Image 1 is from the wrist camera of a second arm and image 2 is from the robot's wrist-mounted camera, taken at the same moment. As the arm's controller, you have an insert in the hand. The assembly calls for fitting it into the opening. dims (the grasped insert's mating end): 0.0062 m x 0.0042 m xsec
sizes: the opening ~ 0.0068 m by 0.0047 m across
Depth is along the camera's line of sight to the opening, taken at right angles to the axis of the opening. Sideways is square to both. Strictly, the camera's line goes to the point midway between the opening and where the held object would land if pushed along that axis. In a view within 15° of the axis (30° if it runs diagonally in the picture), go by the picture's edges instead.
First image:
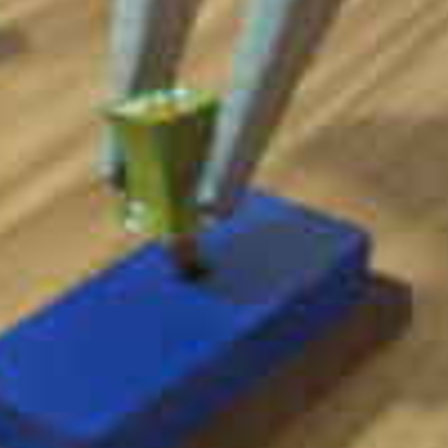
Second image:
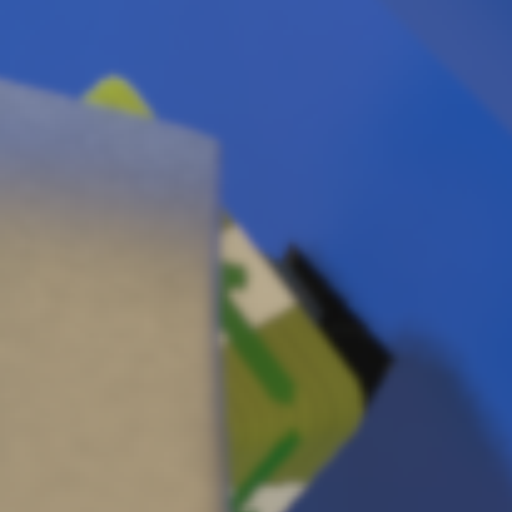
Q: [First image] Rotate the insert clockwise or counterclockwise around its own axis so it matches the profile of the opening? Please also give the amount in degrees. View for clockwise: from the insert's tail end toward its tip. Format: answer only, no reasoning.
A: Counterclockwise, 7°
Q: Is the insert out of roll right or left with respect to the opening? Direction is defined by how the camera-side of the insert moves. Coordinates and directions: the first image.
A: Left
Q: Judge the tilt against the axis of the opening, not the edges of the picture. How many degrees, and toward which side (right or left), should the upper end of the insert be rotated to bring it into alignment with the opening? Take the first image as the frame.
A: 2° to the right
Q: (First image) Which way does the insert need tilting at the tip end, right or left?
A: Left
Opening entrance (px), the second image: (320, 340)
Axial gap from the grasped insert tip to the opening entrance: 1.0 mm
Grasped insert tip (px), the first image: (183, 270)
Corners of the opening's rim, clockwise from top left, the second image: (293, 251), (388, 358), (346, 431), (255, 323)
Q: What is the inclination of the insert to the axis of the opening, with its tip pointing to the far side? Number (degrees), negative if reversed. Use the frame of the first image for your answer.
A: -8
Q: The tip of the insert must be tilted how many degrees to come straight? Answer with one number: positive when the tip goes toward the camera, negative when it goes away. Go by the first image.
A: -8°
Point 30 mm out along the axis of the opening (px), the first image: (182, 132)
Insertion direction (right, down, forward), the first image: [0.02, 0.78, 0.62]
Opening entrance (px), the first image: (194, 272)
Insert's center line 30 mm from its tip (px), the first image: (163, 121)
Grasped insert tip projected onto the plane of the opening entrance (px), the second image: (307, 294)
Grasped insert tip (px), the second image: (292, 299)
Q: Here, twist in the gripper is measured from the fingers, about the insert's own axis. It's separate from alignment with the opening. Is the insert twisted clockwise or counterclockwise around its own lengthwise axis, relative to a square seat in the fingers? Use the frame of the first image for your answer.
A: Clockwise
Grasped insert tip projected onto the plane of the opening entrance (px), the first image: (183, 274)
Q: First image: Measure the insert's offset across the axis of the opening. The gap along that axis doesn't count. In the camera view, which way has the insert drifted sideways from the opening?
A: To the left
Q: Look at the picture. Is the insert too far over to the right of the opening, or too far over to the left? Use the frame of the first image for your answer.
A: left
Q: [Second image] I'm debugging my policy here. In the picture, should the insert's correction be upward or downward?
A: Downward
